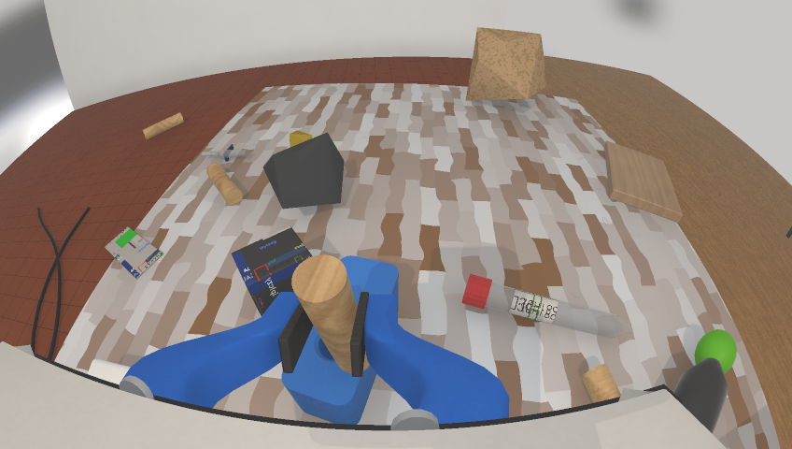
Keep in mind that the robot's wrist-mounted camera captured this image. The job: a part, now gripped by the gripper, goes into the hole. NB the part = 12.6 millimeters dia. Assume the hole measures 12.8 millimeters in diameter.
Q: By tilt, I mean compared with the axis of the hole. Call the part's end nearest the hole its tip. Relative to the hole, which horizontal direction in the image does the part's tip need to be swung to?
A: Left

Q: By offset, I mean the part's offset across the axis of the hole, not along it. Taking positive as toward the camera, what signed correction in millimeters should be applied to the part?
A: -8 mm

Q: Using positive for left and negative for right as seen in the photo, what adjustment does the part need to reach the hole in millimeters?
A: +5 mm

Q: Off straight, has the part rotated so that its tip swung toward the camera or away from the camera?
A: Away from the camera

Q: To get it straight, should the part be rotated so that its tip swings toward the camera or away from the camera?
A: Toward the camera

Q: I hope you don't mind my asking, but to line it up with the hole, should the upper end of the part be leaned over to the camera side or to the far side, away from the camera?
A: Far side
